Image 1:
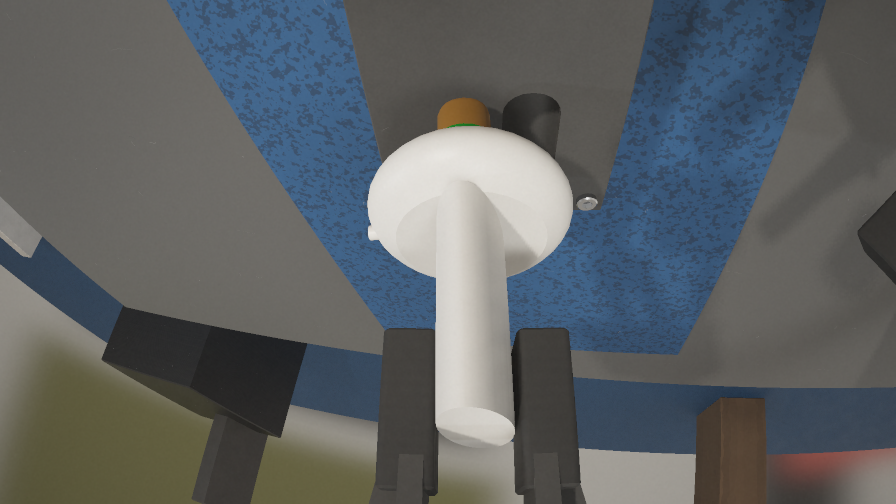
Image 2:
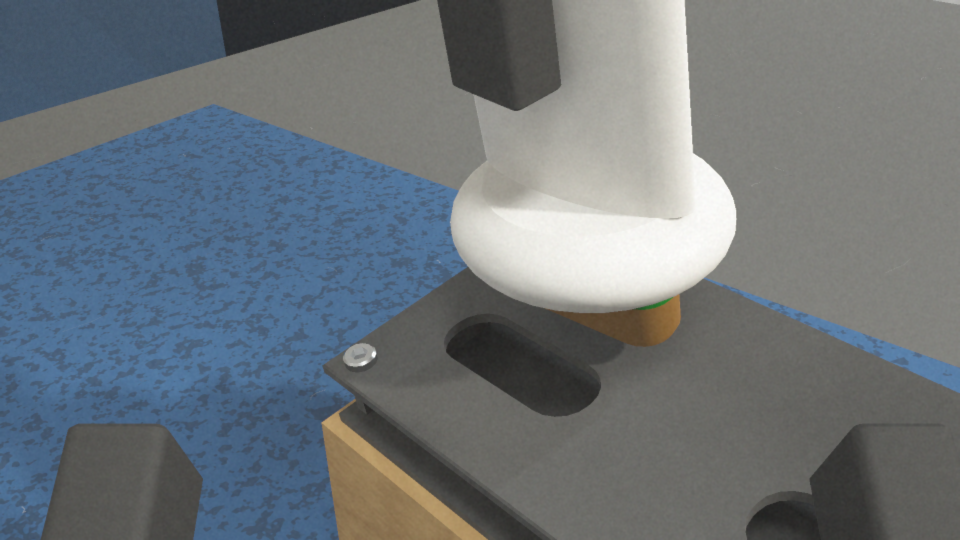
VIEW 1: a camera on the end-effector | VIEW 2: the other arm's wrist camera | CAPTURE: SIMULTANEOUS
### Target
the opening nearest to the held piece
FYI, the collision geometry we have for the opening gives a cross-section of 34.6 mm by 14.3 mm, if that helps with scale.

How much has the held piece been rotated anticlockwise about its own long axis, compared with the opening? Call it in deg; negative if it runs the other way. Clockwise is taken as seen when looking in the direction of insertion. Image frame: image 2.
+4
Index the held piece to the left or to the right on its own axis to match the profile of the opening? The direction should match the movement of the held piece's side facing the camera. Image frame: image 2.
Left
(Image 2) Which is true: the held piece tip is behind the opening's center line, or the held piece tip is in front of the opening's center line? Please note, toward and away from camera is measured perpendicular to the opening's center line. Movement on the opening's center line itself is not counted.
Behind
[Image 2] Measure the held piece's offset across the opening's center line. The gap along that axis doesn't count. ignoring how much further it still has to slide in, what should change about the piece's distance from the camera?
make it closer
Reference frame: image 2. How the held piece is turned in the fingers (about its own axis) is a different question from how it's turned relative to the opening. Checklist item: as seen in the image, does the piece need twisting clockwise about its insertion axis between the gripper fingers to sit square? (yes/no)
Yes
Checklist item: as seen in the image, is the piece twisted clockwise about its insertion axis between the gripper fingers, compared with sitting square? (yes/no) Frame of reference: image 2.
No
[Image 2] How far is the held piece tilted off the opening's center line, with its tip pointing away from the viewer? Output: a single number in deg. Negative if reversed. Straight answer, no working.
-1
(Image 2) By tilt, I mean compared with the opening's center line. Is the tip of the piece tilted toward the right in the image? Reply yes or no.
yes
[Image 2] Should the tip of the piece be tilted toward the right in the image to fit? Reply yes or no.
no
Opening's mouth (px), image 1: [529, 144]
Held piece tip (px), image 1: [468, 144]
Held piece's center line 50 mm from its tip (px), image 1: [475, 344]
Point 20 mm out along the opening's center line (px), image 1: [536, 206]
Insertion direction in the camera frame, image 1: [0.00, -0.85, 0.53]
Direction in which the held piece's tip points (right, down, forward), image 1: [-0.02, -0.86, 0.51]
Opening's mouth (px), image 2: [519, 361]
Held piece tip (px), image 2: [600, 307]
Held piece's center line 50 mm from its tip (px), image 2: [565, 53]
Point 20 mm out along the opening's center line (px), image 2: [504, 275]
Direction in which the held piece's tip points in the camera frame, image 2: [0.18, 0.79, 0.59]
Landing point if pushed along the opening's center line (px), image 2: [602, 331]
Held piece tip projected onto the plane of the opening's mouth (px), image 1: [468, 127]
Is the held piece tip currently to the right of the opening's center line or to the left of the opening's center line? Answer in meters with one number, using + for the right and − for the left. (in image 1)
-0.0150
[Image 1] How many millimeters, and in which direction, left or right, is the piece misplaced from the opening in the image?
15.0 mm, left
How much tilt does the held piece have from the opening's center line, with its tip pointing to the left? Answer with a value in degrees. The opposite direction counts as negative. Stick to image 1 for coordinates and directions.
+1
